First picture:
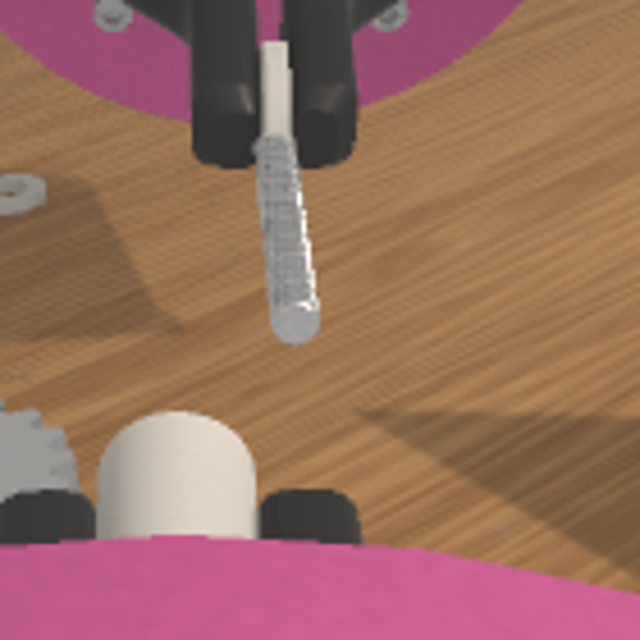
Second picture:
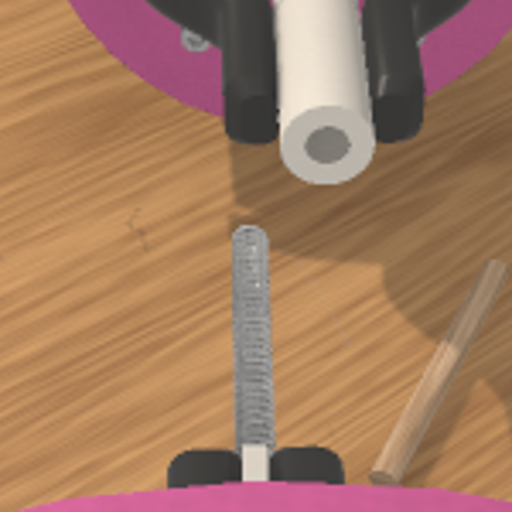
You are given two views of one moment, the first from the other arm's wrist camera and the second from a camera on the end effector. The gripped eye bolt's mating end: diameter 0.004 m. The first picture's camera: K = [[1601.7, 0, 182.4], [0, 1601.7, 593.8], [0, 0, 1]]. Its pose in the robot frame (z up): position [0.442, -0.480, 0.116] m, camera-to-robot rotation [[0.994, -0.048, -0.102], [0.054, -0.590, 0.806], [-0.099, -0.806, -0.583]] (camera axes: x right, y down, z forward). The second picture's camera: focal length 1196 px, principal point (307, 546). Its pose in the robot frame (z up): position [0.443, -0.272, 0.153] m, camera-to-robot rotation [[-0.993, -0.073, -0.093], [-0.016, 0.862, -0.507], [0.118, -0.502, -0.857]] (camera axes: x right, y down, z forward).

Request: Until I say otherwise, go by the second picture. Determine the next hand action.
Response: Move the gripped eye bolt 9.3 mm right and 2.4 mm farther from the camera. Then guide it straight in.
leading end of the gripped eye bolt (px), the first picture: (295, 325)
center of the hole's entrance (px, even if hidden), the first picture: (176, 477)
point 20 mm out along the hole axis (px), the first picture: (176, 332)
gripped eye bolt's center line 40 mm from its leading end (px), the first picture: (271, 115)
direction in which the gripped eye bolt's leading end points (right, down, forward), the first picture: [0.01, 0.64, -0.77]
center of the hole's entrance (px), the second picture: (327, 146)
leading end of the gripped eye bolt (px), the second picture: (249, 237)
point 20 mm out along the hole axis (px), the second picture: (337, 265)
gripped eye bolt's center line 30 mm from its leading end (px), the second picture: (255, 457)
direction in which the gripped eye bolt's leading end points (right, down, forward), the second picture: [-0.05, -0.83, 0.56]
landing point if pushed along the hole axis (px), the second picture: (246, 133)
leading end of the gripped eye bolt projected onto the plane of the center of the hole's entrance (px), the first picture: (311, 454)
